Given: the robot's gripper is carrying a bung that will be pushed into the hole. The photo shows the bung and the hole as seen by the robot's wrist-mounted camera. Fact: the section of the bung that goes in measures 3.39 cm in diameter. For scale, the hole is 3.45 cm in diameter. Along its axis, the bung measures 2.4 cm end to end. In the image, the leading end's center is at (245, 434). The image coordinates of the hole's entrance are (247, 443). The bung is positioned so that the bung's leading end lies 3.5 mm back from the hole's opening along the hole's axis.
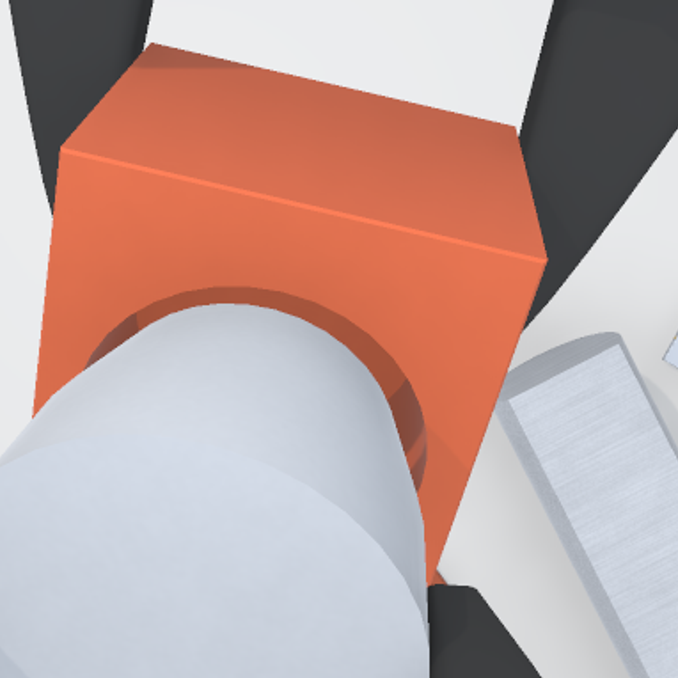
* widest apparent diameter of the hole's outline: 357 px
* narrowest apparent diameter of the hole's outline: 284 px
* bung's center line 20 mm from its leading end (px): (190, 595)
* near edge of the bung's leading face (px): (276, 310)
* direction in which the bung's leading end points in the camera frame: [0.17, -0.44, 0.88]
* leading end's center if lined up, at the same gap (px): (241, 466)
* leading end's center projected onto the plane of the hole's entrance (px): (251, 412)

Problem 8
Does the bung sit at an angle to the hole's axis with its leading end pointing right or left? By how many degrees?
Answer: right, 3°

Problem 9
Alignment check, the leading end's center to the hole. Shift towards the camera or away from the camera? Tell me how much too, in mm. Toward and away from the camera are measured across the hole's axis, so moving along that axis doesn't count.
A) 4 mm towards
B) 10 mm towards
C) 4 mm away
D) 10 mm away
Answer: C

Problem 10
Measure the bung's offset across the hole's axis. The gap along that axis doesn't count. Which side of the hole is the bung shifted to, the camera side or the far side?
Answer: The camera side, 4 mm.
